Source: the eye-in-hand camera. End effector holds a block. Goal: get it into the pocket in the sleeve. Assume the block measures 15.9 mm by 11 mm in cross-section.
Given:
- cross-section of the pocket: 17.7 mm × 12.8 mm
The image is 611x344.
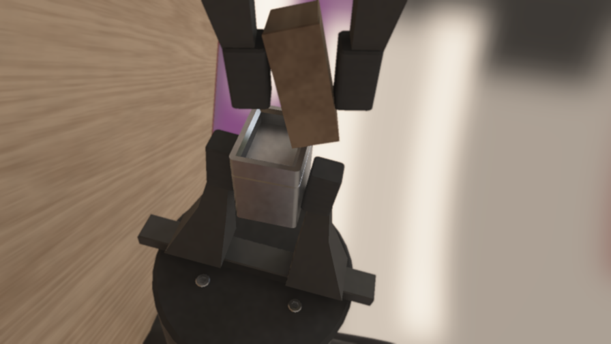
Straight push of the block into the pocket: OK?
No. Swing the block's rear end 15° right and 9° to the near side, pivoting on its tip. Twist it 11° clockwise, as seen from its rear end. Move the block 10 mm left and 2 mm to the far side. Then push it straight in.

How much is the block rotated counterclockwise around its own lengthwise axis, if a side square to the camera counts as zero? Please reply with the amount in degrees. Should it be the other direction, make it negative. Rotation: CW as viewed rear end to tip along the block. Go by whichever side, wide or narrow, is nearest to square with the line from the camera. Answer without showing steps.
-6
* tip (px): x=315, y=127
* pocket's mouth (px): x=275, y=134
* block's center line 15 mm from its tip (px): x=303, y=69
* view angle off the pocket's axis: 48°
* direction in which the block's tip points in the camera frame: [0.19, 0.78, 0.60]
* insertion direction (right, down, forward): [-0.06, 0.68, 0.73]
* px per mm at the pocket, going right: 3.9
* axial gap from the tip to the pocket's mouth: 5 mm
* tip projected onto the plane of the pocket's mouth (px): x=314, y=141
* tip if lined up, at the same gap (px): x=275, y=120
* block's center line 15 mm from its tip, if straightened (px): x=321, y=74
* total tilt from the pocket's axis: 17°
